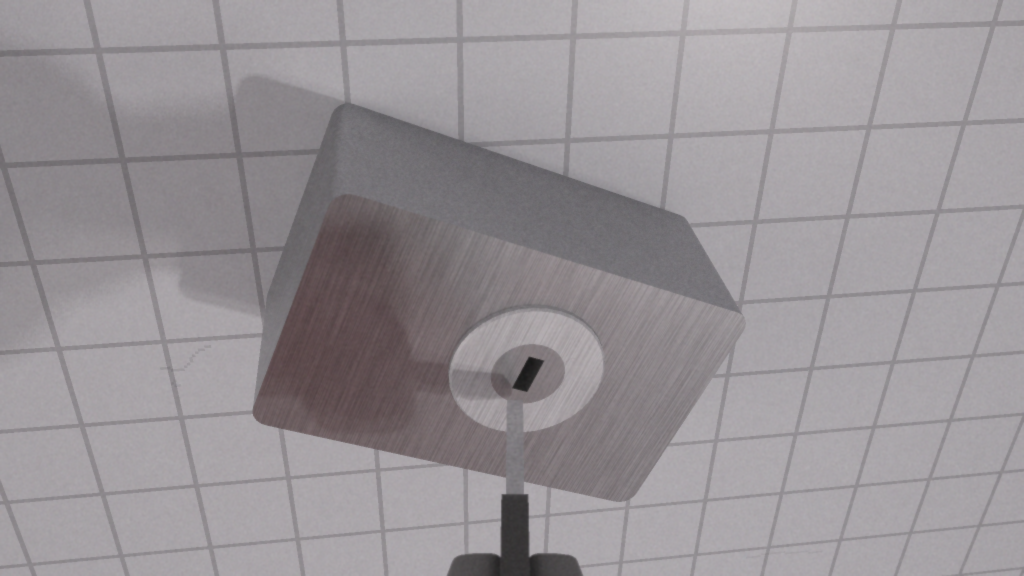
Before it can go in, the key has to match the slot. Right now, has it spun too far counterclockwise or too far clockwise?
counterclockwise
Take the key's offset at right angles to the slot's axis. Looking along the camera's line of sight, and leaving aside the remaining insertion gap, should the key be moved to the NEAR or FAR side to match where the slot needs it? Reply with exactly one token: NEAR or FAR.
NEAR
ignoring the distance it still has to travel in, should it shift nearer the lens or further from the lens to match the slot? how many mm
nearer the lens, 3.2 mm
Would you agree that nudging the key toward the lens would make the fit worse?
No
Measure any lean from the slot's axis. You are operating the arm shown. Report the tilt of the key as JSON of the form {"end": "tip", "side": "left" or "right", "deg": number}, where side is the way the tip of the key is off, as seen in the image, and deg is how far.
{"end": "tip", "side": "right", "deg": 8}
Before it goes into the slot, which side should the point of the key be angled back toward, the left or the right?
It should be angled back toward the left.
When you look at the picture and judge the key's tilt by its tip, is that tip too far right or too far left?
The tip is too far right.
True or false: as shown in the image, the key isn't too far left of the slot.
False
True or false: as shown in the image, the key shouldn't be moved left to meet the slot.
True
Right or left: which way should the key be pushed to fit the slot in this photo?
It should be pushed to the right.
